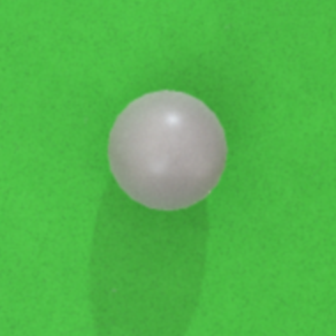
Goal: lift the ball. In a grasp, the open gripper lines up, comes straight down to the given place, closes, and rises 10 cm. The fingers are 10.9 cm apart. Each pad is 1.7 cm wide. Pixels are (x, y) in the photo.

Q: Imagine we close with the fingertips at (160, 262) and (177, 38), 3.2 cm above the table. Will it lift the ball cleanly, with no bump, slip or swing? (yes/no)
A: yes
